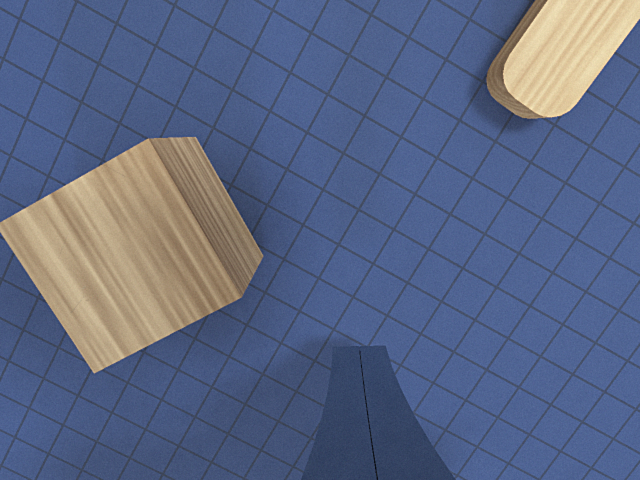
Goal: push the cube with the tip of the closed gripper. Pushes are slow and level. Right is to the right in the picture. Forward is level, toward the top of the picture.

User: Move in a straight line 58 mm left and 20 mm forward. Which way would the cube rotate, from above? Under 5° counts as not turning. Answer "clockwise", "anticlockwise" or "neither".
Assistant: clockwise
